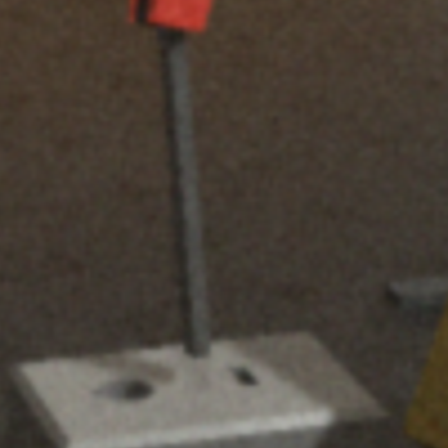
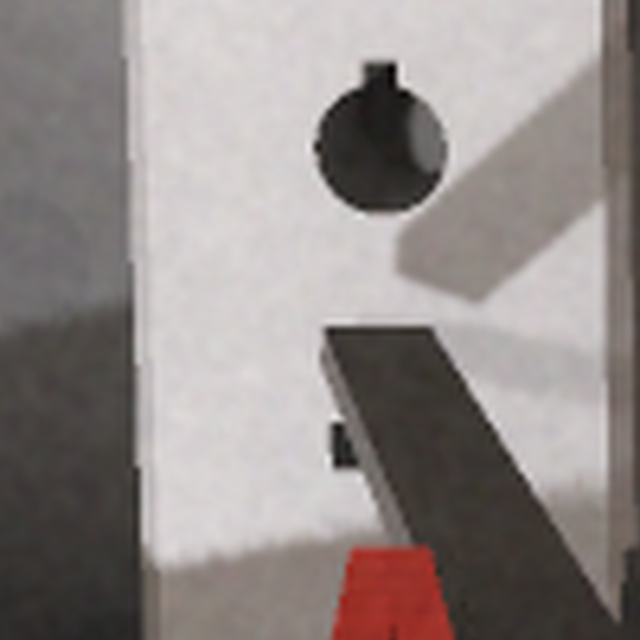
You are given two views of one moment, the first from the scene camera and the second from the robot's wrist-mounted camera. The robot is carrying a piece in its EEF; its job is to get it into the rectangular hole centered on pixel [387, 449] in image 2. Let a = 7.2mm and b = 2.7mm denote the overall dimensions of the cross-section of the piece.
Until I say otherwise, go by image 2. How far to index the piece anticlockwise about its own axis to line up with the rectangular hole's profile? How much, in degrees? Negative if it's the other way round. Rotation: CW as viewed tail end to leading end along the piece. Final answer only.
2
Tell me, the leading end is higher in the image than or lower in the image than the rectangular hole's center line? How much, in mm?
8 mm higher
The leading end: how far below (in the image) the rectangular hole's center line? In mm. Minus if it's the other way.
-8
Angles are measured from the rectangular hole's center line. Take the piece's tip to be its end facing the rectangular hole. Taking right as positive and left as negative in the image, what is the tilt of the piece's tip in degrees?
-16°
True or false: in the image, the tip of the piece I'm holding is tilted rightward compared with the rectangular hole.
False
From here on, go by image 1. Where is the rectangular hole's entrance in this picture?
[243, 376]
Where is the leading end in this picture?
[197, 354]
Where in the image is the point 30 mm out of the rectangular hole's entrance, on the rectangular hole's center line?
[246, 210]
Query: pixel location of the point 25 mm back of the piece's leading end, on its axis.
[185, 207]
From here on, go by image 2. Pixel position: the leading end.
[376, 348]
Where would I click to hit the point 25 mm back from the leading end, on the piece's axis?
[429, 453]
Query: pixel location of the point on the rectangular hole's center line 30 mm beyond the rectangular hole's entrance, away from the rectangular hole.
[299, 597]
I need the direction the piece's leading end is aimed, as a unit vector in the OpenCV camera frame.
[0.00, -0.08, 1.00]
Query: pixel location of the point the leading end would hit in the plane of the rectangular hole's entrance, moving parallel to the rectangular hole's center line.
[388, 331]
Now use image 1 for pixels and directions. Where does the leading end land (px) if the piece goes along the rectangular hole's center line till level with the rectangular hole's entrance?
[197, 380]
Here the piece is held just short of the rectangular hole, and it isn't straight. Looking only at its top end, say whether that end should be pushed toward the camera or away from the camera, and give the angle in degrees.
Toward the camera, 15°
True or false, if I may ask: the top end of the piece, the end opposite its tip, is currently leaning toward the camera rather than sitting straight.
False
